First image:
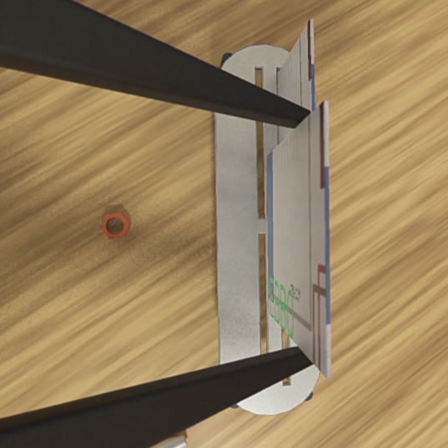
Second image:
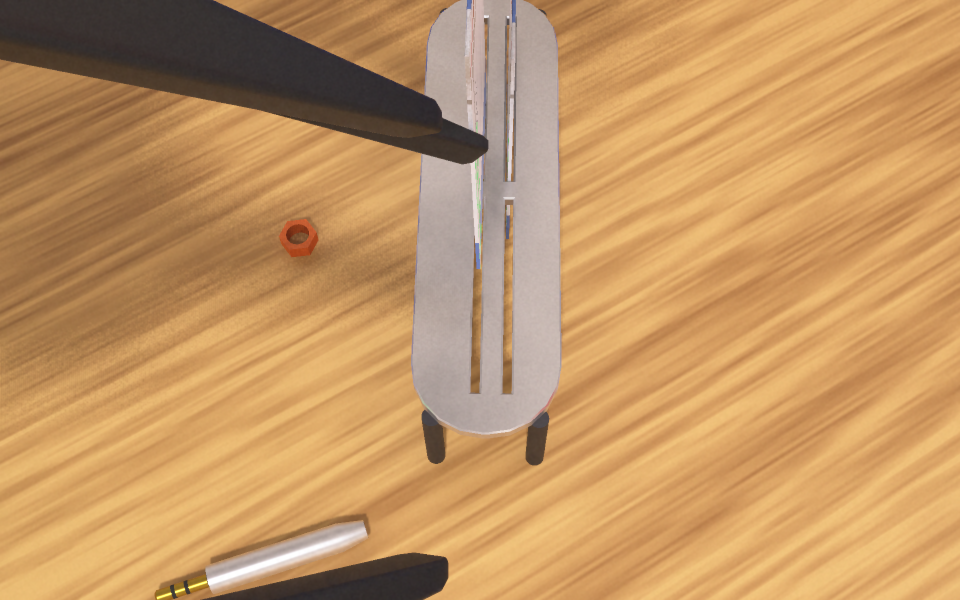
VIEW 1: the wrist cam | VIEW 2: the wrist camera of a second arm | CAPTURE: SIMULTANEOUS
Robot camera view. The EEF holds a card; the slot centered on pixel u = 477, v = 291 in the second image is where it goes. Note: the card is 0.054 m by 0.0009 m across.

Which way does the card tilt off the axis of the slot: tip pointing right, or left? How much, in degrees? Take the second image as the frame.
1 degree right
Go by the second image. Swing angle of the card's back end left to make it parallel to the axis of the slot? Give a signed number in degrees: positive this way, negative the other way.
-1
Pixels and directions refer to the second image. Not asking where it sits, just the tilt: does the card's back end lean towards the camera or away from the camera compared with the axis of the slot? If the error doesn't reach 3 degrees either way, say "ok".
ok
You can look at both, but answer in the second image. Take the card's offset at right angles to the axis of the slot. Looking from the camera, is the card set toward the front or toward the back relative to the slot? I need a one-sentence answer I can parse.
It is set toward the back.
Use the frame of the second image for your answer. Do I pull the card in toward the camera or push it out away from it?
Pull it in toward the camera, 27.5 mm.
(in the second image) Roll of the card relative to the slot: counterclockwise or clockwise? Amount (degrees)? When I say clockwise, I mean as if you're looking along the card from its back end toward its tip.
1 degree clockwise
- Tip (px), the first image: [268, 233]
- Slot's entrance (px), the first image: [263, 309]
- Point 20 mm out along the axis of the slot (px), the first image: [272, 317]
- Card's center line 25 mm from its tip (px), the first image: [279, 234]
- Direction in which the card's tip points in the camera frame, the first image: [-0.24, 0.02, 0.97]
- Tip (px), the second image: [481, 175]
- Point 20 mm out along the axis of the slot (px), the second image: [476, 254]
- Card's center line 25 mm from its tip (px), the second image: [479, 121]
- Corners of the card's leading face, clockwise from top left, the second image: [482, 93], [486, 93], [480, 264], [476, 264]
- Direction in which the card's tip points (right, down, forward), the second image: [0.02, 0.42, 0.91]
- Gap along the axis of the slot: 11.6 mm
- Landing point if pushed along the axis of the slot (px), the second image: [481, 198]
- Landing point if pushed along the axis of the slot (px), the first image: [264, 233]
